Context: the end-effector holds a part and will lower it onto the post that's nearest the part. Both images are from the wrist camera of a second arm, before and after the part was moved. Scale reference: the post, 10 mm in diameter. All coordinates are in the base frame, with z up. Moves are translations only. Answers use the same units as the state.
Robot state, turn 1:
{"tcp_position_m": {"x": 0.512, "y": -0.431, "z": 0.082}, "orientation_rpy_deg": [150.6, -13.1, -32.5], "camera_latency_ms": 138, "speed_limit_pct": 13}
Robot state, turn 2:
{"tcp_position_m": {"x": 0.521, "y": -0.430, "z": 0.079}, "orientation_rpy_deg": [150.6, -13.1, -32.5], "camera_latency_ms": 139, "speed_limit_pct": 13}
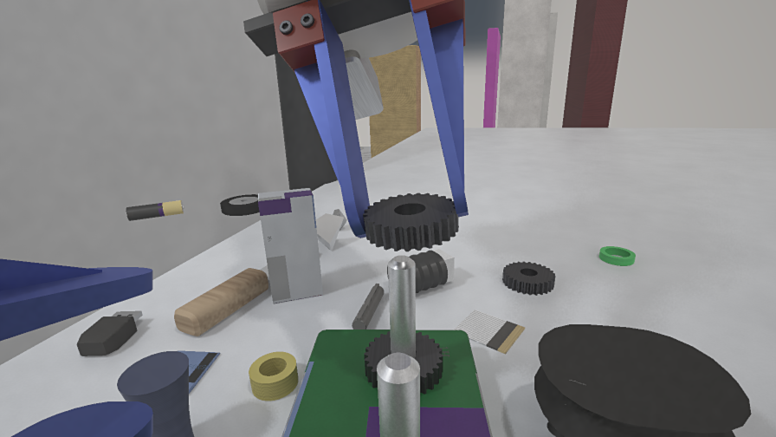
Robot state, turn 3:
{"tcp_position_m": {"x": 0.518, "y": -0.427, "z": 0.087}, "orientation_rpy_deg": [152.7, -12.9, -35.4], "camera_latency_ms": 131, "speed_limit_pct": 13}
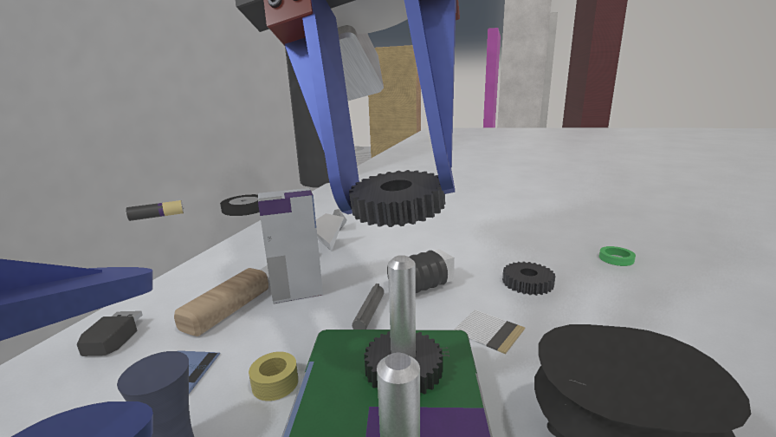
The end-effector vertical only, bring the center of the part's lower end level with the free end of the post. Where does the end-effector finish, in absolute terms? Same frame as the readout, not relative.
{"x": 0.518, "y": -0.427, "z": 0.066}
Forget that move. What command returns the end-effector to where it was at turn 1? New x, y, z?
{"x": 0.512, "y": -0.431, "z": 0.082}
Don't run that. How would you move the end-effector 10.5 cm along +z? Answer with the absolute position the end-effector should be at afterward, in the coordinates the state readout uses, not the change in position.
{"x": 0.518, "y": -0.427, "z": 0.192}
